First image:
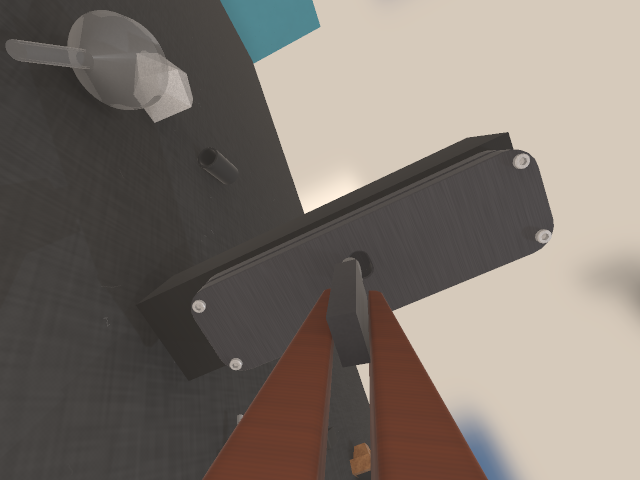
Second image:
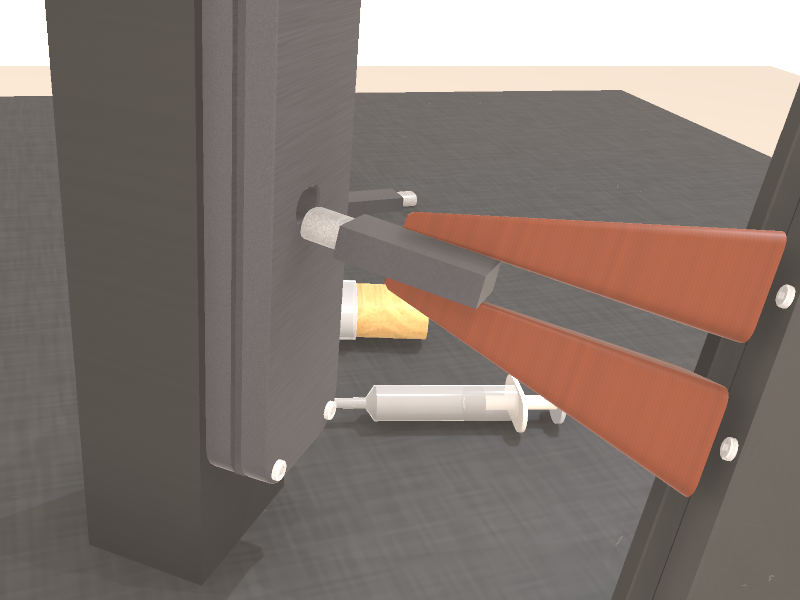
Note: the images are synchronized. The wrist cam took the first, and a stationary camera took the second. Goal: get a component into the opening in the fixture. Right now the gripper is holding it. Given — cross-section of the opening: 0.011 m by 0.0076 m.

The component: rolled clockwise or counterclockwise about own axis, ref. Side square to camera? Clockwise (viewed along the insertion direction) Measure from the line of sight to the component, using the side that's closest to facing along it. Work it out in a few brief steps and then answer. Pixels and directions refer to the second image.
Across its tip, its midline runs from (307, 235) to (313, 208)
Square to the camera, that would run from (305, 235) to (315, 208)
So it's rolled about 18° counterclockwise
Answer: counterclockwise

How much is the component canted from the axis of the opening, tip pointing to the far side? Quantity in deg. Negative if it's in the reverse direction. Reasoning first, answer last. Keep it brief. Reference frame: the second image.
Tip at (310, 221)
30 mm back along its center line: (434, 264)
If it were straight, that would be at (436, 250)
The difference has a component of 1.6 px to the far side
At about 1.19 px/mm, that's 1.6 / 1.19 = 1.3 mm
Its tail end leans asin(1.3 / 30) = 2° that way, so its tip points to the near side
Answer: -2

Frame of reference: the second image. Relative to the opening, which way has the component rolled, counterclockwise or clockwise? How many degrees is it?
clockwise, 8 degrees

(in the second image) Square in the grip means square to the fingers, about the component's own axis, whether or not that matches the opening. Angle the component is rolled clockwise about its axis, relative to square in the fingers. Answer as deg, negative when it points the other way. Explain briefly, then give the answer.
Across its tip, its midline runs from (307, 235) to (313, 208)
Square in the fingers, that would run from (305, 235) to (315, 208)
So it's rolled about 17° counterclockwise
Answer: -17

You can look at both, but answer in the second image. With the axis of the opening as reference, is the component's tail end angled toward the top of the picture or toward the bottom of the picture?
down

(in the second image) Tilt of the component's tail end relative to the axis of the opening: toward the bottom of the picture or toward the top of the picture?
down

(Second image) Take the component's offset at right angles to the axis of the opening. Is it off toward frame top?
No

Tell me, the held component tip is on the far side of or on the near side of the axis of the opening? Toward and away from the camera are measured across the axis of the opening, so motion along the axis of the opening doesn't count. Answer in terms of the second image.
far side

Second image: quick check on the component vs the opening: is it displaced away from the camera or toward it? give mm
away from the camera, 1.4 mm
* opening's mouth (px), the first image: (360, 265)
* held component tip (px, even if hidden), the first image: (351, 269)
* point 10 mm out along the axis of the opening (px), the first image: (364, 275)
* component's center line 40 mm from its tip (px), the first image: (349, 333)
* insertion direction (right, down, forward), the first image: [0.01, -0.26, 0.97]
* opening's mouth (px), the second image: (308, 205)
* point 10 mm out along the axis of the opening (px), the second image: (349, 214)
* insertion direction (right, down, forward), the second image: [-0.93, -0.23, 0.29]
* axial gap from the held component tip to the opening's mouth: 0.8 mm
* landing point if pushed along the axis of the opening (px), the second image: (307, 221)
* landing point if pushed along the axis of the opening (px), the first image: (351, 268)
